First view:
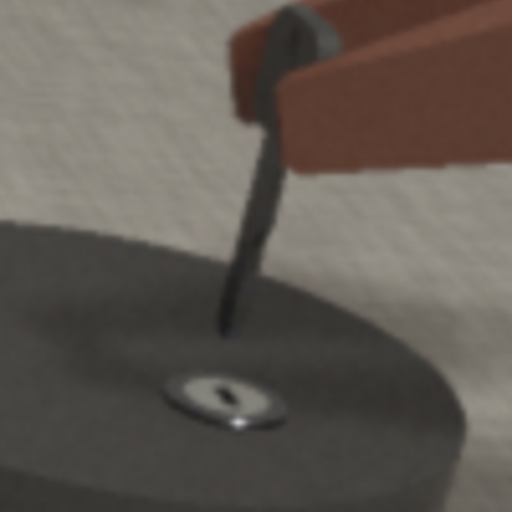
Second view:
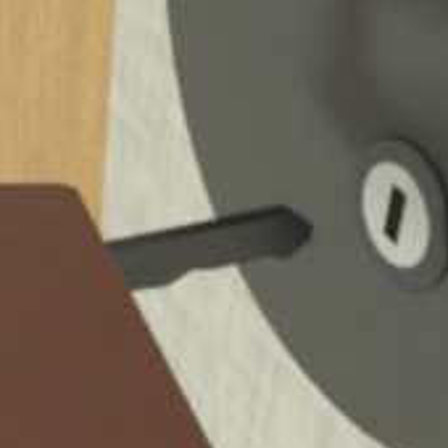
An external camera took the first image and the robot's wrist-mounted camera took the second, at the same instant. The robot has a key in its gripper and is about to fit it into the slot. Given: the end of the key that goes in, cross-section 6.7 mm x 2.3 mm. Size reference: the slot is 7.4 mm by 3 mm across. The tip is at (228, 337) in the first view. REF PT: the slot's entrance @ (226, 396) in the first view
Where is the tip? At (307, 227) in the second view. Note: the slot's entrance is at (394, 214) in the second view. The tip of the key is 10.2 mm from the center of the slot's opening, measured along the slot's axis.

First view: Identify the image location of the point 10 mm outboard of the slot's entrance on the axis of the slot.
(242, 335)
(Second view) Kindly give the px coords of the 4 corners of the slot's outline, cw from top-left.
(392, 182), (407, 195), (397, 246), (382, 233)
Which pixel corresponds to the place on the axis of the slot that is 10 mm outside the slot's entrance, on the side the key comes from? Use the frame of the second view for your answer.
(322, 230)
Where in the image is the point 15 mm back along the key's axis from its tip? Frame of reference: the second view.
(194, 251)
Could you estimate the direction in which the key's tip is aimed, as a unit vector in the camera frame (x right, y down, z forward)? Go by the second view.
[0.95, -0.17, 0.26]
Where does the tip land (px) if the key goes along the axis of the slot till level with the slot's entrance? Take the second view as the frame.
(380, 212)
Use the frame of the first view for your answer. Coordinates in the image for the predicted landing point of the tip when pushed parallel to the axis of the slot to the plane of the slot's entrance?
(212, 398)
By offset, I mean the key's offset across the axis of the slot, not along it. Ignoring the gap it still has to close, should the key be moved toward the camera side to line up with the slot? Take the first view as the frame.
No
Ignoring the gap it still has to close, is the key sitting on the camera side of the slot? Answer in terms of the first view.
Yes
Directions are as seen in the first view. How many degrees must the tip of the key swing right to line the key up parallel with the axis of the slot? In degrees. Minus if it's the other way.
0
